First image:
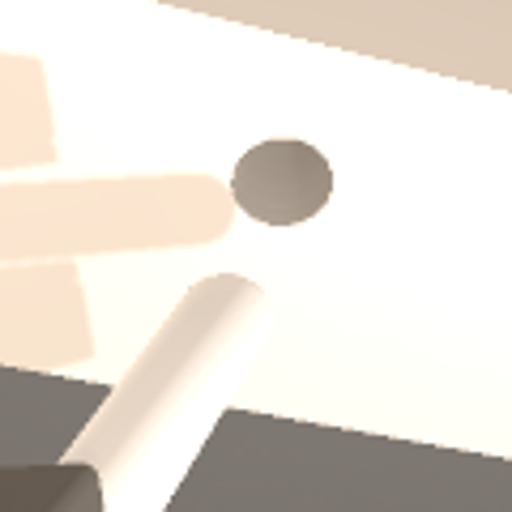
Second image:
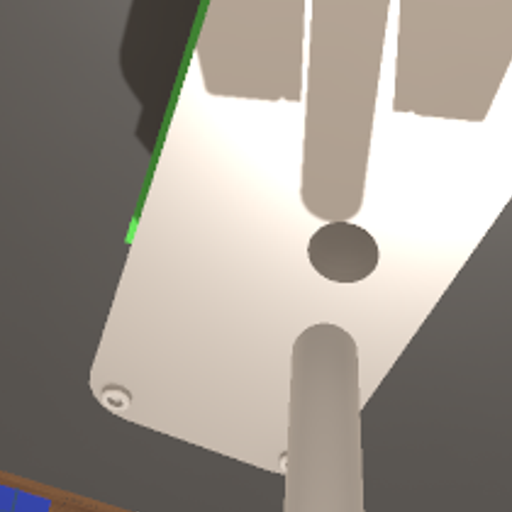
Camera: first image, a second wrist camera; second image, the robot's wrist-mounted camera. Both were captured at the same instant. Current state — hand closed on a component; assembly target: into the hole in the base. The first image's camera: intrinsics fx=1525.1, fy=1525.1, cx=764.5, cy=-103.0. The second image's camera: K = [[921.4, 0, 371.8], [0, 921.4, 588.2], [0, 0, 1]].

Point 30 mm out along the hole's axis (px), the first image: (253, 337)
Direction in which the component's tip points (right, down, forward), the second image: [-0.03, -0.72, 0.69]
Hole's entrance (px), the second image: (343, 253)
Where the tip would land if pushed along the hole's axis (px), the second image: (339, 236)
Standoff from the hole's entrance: 23.8 mm

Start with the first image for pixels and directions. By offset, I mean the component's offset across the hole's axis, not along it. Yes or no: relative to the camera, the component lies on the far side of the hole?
Yes

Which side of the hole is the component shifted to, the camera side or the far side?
The far side, 1.5 mm.
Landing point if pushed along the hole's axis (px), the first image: (256, 191)
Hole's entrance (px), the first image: (282, 182)
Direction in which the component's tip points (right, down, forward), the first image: [-0.01, -0.23, 0.97]
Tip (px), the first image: (229, 310)
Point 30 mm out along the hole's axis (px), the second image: (325, 399)

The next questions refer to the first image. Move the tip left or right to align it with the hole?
Right

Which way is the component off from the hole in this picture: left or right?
left
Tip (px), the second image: (324, 349)

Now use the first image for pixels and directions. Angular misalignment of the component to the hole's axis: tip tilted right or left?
Right

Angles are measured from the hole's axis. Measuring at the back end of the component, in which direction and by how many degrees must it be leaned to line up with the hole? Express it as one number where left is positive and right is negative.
-12°
